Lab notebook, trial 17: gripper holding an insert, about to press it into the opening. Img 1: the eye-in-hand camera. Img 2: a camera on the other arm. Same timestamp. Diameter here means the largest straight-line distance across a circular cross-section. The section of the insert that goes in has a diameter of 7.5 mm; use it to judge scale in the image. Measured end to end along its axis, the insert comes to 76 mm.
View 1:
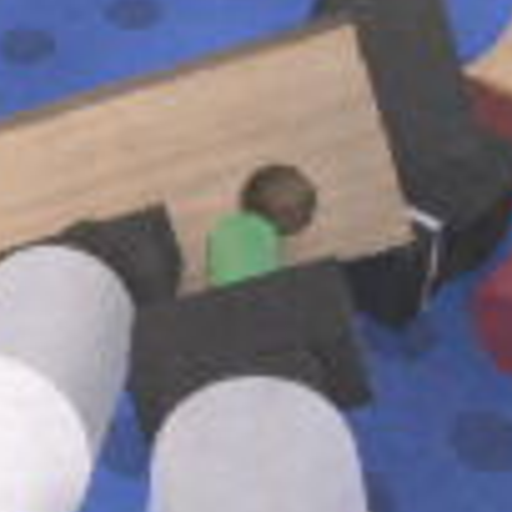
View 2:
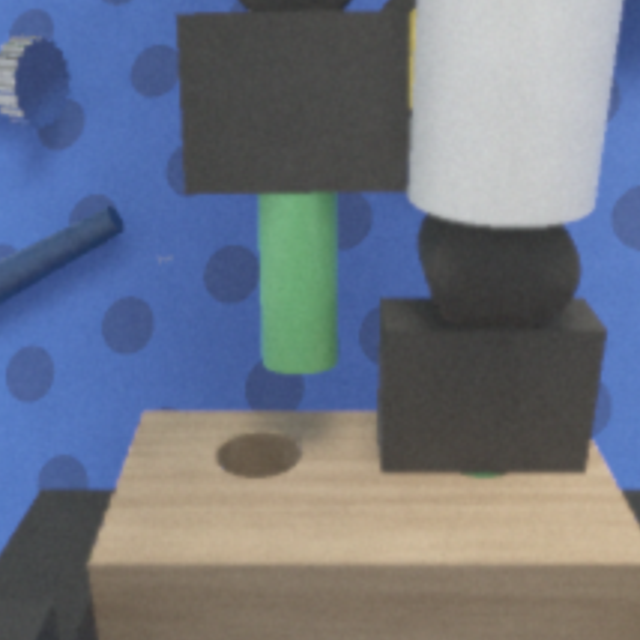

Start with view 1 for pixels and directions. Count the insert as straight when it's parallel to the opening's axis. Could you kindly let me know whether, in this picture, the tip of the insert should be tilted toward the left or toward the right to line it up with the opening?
The tip should be tilted toward the right.

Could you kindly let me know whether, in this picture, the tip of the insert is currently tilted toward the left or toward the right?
The tip is tilted toward the left.

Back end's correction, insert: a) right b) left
b

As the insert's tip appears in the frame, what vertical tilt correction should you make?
Tip tilted down

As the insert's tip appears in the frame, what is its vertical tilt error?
Tip tilted up

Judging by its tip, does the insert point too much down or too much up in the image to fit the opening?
up

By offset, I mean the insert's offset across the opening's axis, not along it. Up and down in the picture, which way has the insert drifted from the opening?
Down

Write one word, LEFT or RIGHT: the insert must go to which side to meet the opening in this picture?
RIGHT
